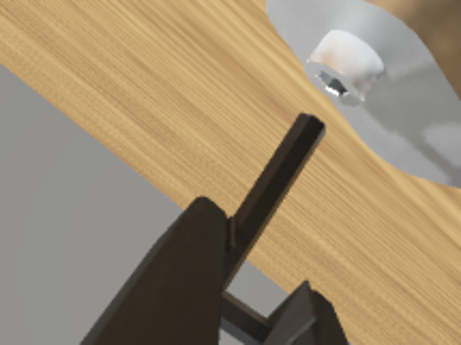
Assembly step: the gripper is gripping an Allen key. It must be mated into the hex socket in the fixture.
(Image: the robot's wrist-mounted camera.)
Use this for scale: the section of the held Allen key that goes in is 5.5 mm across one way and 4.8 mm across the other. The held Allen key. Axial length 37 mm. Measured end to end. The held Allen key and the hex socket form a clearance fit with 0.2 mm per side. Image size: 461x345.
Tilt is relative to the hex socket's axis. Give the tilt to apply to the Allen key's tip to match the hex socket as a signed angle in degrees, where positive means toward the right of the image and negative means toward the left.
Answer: +3°
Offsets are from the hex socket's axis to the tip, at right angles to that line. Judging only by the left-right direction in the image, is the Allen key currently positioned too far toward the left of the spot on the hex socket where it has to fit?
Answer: No
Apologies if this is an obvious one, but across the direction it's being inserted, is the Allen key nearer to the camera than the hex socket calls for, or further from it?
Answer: nearer
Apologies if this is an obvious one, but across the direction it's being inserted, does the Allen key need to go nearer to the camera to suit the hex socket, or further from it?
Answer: further
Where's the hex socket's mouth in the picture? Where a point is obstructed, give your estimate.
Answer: [332, 84]
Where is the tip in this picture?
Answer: [314, 121]
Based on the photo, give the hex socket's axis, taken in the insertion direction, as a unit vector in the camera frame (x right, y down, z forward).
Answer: [0.58, -0.80, 0.11]
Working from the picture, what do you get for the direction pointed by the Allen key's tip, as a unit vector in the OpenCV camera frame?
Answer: [0.53, -0.83, 0.15]
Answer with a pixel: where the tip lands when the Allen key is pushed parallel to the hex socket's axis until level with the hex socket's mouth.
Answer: [340, 85]
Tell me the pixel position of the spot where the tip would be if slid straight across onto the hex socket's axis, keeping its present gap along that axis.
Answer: [306, 119]
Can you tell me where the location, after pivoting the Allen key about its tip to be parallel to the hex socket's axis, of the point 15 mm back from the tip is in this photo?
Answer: [261, 193]
